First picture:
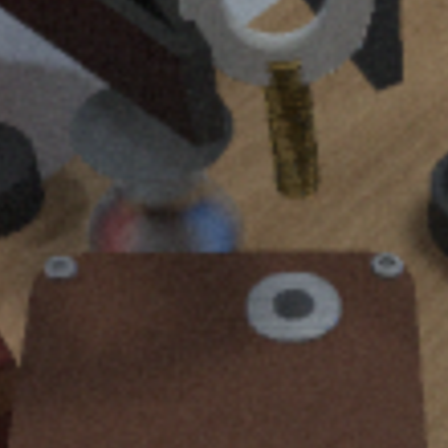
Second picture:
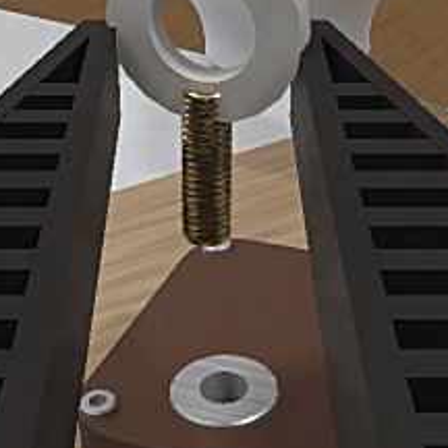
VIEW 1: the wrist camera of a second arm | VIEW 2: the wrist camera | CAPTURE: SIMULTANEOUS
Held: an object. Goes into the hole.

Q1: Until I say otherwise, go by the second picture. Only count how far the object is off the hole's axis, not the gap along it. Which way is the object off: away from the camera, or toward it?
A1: away
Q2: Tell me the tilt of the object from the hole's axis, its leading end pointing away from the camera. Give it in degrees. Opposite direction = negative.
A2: 3.5
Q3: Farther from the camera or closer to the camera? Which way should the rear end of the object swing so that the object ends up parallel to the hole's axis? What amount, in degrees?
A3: 3.5° farther
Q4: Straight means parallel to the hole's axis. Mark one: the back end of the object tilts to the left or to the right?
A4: right
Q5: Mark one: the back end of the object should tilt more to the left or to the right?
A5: left
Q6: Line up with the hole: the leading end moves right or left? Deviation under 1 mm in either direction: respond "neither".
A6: Right
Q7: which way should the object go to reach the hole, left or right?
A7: right
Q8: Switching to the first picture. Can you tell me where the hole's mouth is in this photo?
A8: (293, 304)
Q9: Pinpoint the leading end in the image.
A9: (298, 186)
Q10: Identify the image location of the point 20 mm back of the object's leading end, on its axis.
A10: (286, 87)
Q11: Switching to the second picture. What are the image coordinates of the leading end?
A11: (206, 234)
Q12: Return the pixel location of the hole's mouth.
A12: (223, 387)
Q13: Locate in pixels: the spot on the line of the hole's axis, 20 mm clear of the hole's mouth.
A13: (218, 286)
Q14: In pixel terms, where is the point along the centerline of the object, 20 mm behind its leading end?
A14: (206, 123)
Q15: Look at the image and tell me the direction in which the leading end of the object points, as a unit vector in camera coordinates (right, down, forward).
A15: [0.00, 0.90, 0.44]
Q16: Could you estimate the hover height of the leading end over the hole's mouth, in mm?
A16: 29.2
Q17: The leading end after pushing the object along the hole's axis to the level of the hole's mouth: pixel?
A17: (215, 383)
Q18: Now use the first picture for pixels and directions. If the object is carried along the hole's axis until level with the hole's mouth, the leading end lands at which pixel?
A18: (302, 306)
